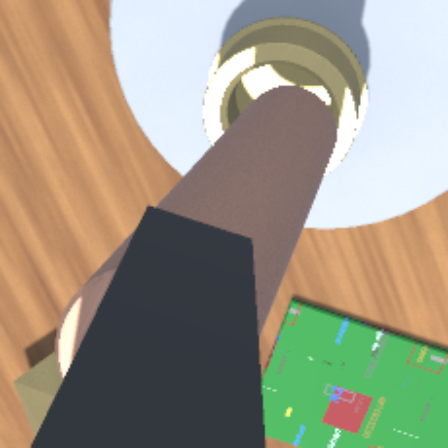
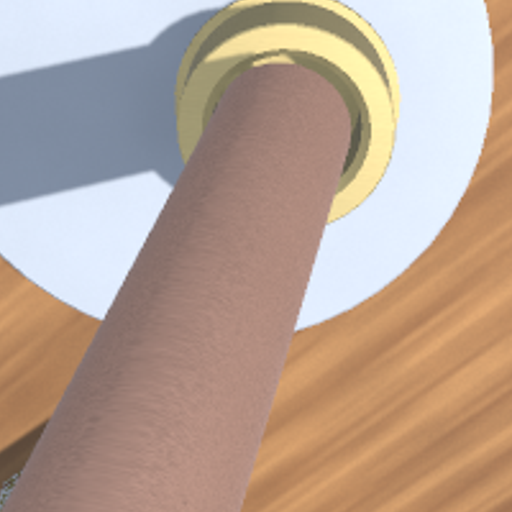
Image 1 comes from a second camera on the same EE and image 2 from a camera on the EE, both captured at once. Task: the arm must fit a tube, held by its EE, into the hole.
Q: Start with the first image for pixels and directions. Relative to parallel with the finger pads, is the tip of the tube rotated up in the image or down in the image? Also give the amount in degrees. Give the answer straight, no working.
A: Down, 9 degrees
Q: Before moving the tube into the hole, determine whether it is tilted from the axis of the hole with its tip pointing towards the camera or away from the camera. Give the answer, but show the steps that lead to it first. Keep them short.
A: If it were straight, the tube would be seen about 24° from end-on
It's seen about 15° from end-on
Its tail end leans 24 - 15 = 9° towards the camera, so its tip points away from the camera
Answer: Away
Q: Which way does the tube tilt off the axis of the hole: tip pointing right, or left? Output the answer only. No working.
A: Right
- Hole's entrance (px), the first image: [279, 117]
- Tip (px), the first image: [289, 132]
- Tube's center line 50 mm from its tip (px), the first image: [258, 182]
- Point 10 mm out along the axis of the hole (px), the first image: [274, 131]
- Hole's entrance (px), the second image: [286, 132]
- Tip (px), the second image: [283, 127]
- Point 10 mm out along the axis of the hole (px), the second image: [285, 150]
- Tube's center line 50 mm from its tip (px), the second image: [231, 254]
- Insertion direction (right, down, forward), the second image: [0.00, -0.48, 0.88]
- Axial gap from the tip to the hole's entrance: 8.2 mm
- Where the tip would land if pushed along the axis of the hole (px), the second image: [284, 113]
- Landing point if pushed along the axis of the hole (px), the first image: [292, 121]
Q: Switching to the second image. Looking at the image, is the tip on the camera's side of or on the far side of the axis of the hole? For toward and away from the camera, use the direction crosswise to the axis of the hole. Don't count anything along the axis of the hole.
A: Camera's side
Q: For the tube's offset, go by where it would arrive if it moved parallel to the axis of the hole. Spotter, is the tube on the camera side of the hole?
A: Yes
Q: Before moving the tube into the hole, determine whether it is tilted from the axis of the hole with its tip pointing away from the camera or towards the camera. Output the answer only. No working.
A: Towards
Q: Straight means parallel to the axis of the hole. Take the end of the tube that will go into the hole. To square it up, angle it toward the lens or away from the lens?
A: Away from the lens
